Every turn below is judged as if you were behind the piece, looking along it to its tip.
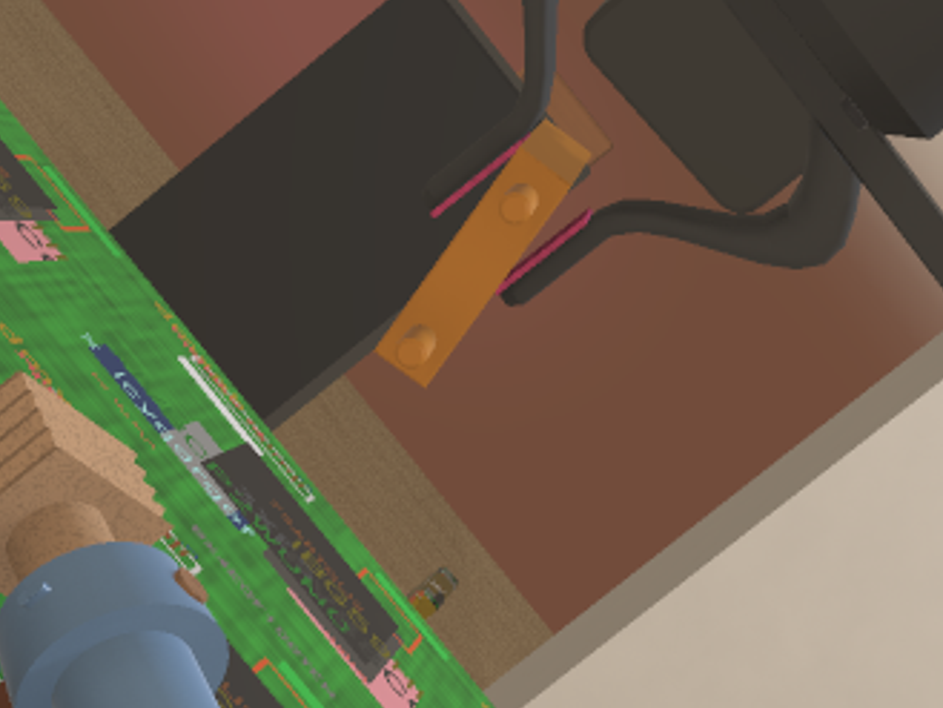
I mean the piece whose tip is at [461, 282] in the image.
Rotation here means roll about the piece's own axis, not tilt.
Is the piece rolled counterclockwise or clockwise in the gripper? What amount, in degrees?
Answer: clockwise, 15°
